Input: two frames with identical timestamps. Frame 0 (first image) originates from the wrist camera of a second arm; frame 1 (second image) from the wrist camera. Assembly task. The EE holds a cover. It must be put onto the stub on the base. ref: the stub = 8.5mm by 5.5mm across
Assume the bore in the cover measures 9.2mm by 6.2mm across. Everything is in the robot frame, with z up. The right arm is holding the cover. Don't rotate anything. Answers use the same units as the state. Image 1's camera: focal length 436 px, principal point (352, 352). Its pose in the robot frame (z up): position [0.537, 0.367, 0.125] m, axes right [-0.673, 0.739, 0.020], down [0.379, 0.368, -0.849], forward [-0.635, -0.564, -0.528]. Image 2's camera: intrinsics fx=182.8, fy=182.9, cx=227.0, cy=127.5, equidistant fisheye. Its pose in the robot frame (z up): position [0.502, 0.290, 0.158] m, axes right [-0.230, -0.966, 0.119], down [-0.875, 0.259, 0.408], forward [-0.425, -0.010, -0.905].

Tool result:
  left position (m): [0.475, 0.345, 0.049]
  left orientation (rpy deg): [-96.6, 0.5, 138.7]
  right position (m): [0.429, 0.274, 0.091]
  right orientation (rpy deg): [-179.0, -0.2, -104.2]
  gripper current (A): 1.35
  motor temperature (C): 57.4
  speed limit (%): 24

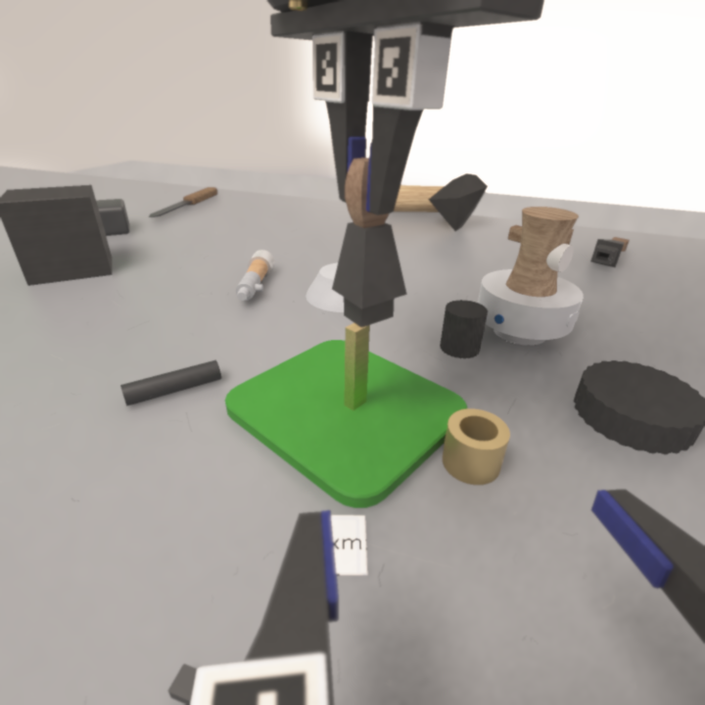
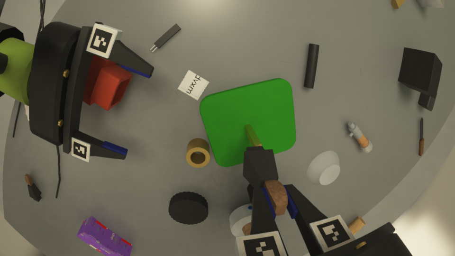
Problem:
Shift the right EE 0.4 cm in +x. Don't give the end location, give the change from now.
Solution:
[0.004, 0.000, 0.000]

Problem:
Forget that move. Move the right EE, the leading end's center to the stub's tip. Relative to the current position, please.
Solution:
[0.000, -0.006, -0.006]
